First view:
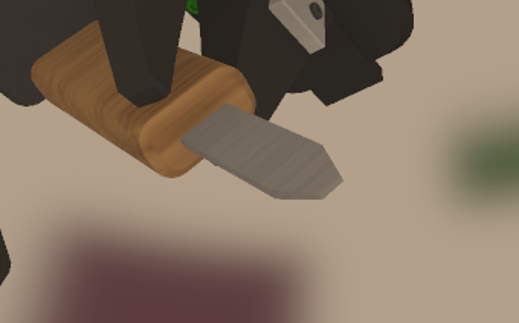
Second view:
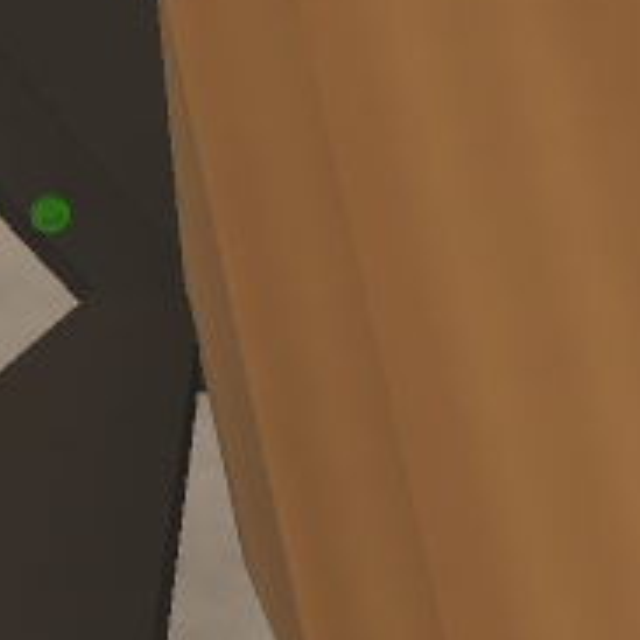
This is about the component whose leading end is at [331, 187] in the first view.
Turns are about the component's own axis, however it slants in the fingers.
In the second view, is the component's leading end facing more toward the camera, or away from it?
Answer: away

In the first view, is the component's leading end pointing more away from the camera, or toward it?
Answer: toward

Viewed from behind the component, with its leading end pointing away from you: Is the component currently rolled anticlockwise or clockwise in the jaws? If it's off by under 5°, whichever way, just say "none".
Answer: anticlockwise
